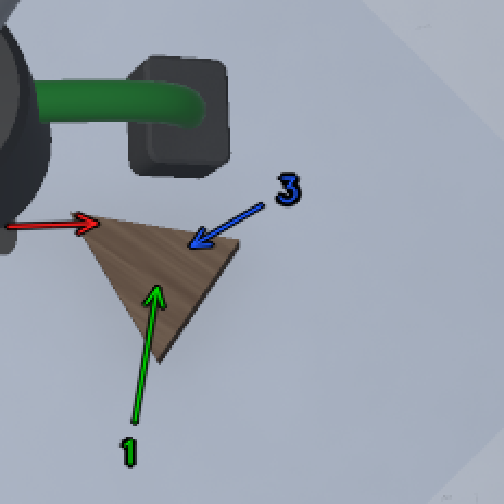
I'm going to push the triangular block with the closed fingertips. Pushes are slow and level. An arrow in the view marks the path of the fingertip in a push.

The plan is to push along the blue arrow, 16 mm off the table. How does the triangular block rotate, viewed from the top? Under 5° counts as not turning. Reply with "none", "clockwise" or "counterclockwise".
clockwise
